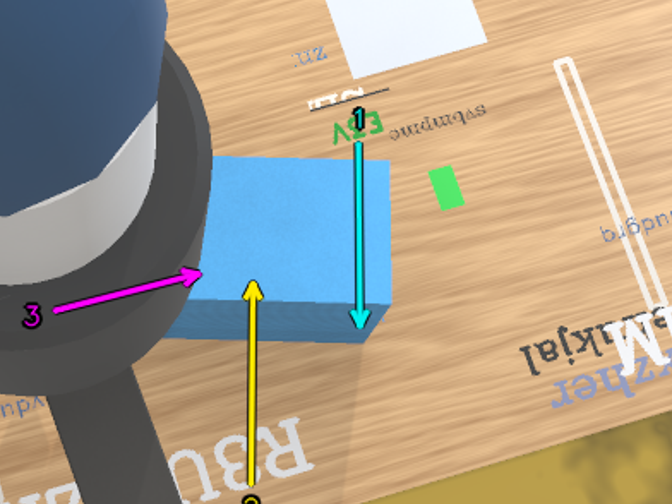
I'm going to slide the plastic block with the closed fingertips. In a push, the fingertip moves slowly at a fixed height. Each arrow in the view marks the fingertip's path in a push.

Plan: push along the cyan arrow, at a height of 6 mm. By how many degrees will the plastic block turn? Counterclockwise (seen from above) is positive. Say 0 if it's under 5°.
-48
